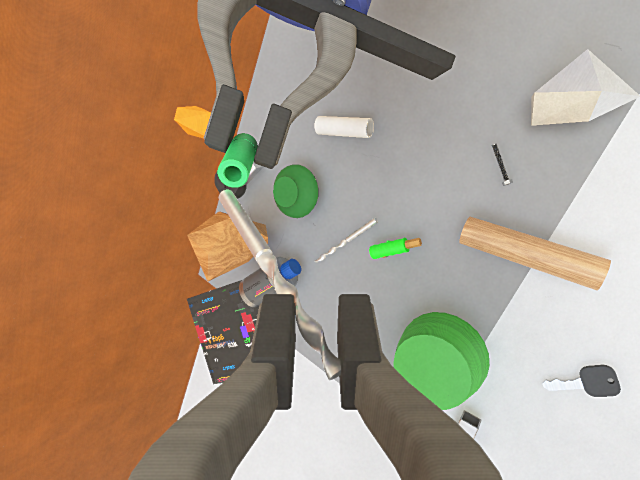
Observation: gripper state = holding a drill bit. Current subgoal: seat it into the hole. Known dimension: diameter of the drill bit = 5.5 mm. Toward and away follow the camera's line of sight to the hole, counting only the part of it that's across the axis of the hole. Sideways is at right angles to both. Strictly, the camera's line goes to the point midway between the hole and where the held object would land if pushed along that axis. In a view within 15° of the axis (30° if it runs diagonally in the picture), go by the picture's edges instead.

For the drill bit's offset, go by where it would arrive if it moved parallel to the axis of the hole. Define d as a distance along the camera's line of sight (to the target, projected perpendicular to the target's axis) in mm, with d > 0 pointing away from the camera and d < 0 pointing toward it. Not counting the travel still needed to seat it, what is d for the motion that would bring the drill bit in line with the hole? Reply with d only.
-8.3

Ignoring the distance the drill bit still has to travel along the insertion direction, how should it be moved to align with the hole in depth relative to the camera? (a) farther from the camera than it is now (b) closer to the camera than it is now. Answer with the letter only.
b

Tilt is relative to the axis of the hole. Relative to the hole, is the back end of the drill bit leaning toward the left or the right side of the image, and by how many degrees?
Toward the right side, 30 degrees
